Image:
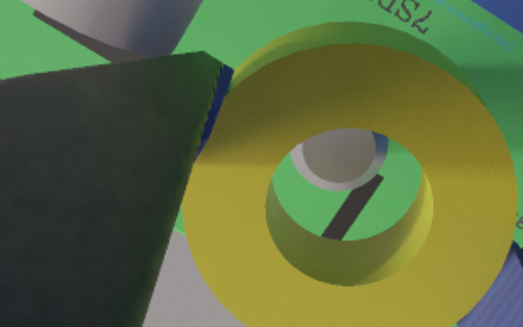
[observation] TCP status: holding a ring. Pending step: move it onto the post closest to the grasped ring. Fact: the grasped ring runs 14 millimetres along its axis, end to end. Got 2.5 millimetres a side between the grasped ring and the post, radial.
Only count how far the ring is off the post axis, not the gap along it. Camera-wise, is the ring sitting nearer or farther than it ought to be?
nearer

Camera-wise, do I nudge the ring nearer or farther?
farther

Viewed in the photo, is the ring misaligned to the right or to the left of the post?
Right

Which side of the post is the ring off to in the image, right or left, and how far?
Right, 1 mm

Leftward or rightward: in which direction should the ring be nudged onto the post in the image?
Leftward
